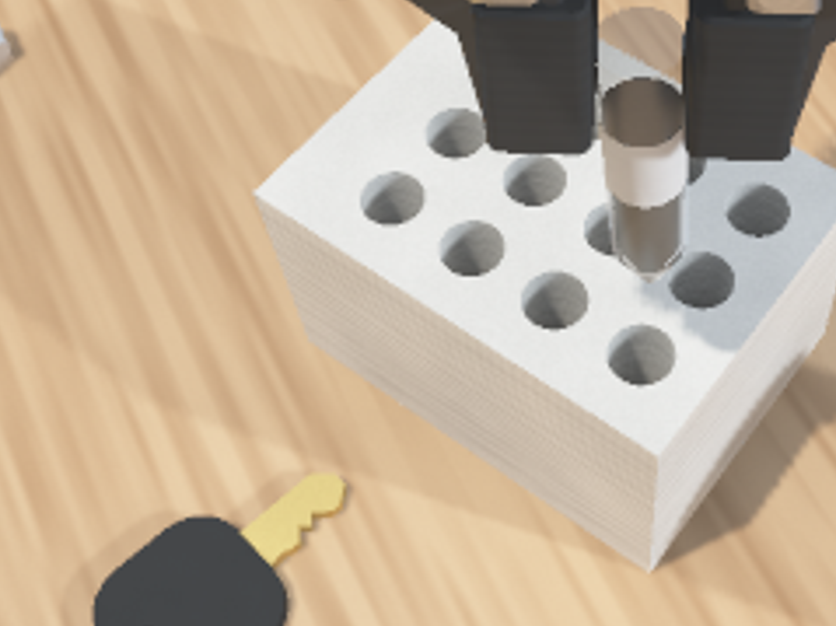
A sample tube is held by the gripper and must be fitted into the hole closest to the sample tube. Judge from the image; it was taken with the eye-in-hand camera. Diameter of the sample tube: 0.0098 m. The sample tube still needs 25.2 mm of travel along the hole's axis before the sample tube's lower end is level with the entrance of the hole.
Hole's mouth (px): (641, 354)
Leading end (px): (650, 274)
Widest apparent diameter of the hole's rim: 70 px
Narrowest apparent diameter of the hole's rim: 61 px
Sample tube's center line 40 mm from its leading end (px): (641, 87)
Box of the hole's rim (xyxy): [606, 324, 676, 385]
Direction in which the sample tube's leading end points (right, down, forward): [0.04, 0.51, 0.86]
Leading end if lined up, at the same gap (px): (645, 265)
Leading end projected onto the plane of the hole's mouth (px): (645, 363)
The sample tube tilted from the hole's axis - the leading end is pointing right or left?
Right
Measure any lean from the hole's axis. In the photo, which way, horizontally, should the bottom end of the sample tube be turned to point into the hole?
Left
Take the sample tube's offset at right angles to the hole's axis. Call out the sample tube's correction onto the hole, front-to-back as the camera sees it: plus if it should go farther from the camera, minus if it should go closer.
+2 mm
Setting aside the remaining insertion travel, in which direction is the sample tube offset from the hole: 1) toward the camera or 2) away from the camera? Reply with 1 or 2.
1
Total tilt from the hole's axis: 3.1 degrees
